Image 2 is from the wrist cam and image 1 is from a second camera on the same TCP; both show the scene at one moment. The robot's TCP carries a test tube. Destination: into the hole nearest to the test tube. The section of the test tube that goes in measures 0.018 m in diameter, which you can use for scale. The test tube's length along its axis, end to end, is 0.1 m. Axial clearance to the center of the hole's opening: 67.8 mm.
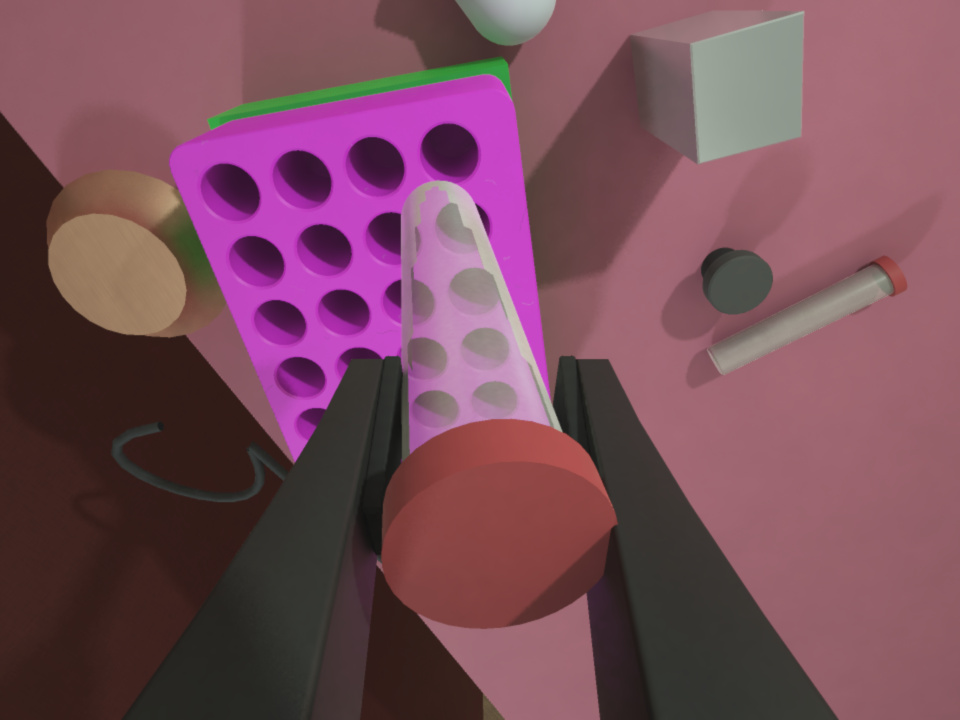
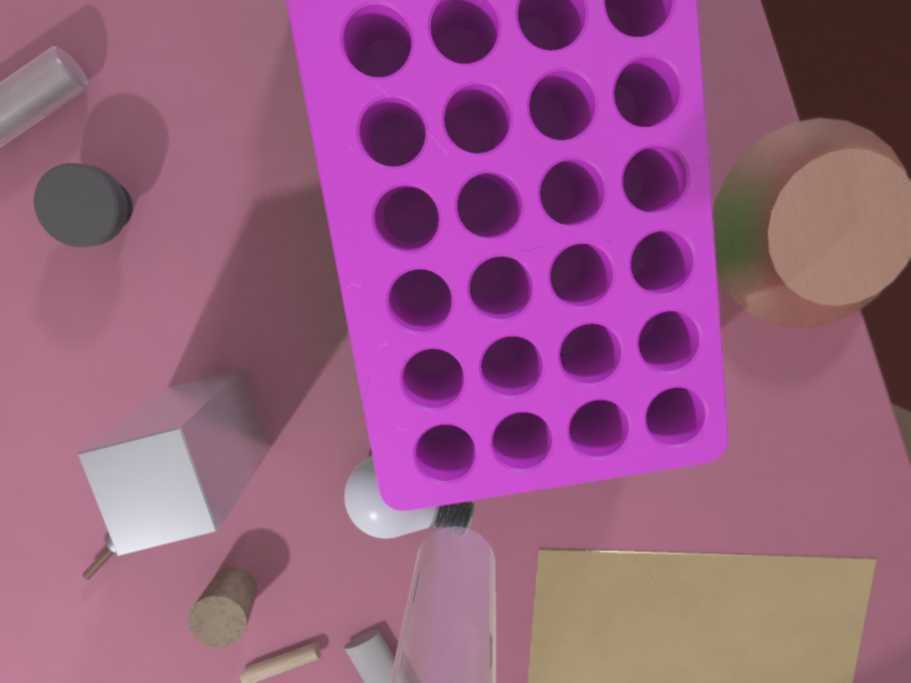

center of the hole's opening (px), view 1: (449, 155)
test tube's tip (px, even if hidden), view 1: (439, 218)
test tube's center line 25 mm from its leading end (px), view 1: (446, 256)
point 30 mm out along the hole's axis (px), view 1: (446, 177)
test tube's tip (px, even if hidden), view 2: (456, 560)
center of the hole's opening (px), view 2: (445, 453)
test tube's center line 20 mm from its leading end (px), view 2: (450, 612)
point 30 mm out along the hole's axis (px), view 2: (448, 492)
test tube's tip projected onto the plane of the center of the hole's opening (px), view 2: (448, 452)
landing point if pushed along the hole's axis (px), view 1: (446, 156)
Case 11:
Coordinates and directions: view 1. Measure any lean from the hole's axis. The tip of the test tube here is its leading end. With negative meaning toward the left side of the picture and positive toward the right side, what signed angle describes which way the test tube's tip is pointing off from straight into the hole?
-5.3°
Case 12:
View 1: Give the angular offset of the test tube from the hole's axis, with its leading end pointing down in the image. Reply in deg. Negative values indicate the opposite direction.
0.0
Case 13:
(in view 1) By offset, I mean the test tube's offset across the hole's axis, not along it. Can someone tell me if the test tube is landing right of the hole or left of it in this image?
It's landing left of it.
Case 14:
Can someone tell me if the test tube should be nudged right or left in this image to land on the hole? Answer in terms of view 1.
It should be nudged right.
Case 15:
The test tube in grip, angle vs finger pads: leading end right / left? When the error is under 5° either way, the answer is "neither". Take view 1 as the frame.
left
